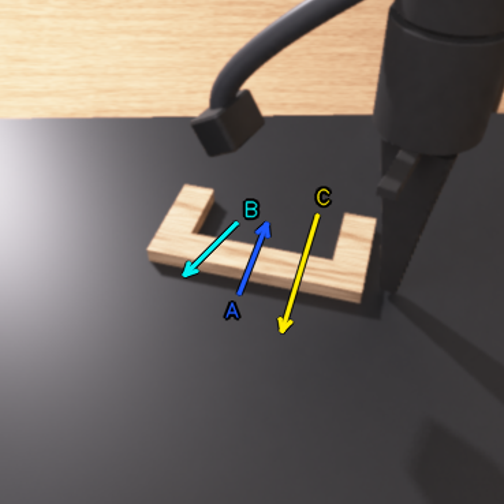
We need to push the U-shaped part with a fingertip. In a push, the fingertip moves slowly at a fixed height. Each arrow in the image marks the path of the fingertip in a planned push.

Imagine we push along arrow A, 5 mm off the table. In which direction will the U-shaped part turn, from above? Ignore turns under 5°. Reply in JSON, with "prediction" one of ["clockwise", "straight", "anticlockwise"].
{"prediction": "clockwise"}
